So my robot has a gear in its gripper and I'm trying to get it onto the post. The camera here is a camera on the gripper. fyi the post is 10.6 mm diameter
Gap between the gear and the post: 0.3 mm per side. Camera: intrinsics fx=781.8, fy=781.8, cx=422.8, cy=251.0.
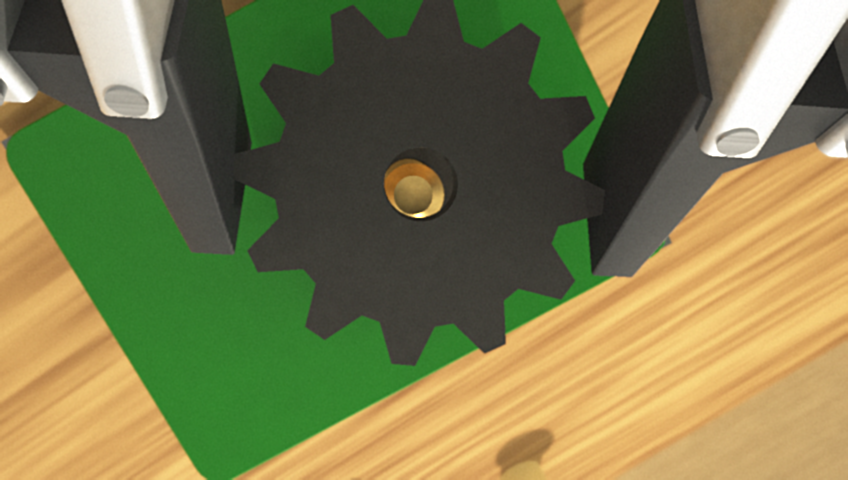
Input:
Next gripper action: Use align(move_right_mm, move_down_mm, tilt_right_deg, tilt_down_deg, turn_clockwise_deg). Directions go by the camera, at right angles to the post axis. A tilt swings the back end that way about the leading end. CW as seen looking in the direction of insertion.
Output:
align(-0.8, 2.4, 0, 1, 0)
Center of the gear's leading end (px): (419,182)
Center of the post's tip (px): (413,195)
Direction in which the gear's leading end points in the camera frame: [-0.04, -0.12, 0.99]
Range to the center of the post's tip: 13.2 cm
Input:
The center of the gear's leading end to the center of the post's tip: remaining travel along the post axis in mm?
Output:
Unclear from nearly end-on: probably 0 to 8 mm. A side view would settle it.
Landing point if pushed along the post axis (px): (417,181)
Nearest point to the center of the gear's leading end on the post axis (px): (414,197)
